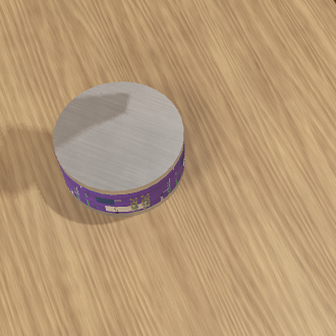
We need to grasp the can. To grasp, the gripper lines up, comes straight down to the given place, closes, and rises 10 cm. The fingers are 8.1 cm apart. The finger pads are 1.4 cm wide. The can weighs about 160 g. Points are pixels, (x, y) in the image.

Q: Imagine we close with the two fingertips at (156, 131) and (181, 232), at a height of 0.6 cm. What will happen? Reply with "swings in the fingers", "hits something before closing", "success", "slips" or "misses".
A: hits something before closing
